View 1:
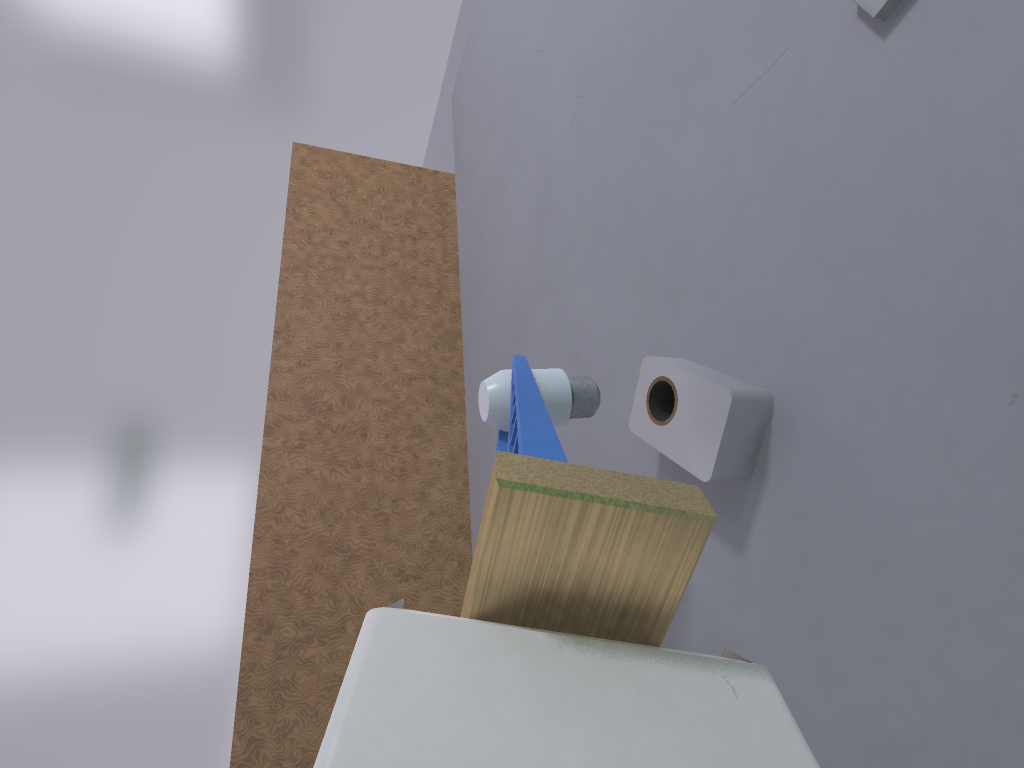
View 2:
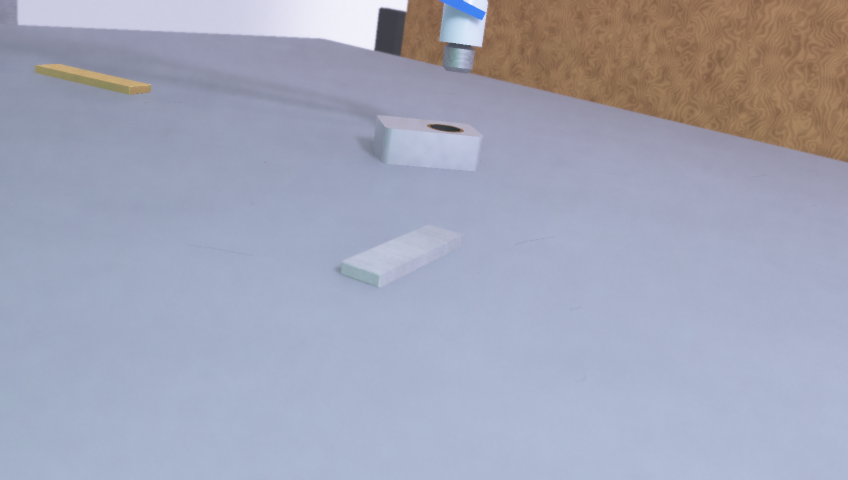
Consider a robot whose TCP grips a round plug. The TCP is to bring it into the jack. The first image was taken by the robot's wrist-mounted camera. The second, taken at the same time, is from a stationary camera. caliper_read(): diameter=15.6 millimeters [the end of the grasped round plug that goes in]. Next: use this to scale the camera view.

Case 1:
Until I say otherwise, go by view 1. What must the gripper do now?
Swing the round plug's tail end 5° up in the image and 2° toward the camera, pivoting on its tip. Move the round plug 1.5 mm toward the camera. Then push it straight in.
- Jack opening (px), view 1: x=661, y=400
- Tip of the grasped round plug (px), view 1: x=593, y=396
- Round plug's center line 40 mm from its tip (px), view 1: x=490, y=401
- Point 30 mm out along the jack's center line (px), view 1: x=594, y=397
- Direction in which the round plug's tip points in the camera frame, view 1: [0.95, -0.03, 0.31]
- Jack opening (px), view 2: x=445, y=128
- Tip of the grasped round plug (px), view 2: x=456, y=71
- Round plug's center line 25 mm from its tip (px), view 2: x=463, y=21
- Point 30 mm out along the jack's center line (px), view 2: x=453, y=70
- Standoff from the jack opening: 29.4 mm
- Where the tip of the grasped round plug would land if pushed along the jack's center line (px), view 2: x=448, y=128
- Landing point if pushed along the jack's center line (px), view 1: x=659, y=399

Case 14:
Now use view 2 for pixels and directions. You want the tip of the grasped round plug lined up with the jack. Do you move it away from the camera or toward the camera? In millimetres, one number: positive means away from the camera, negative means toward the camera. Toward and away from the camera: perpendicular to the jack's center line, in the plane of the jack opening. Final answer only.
-0.4
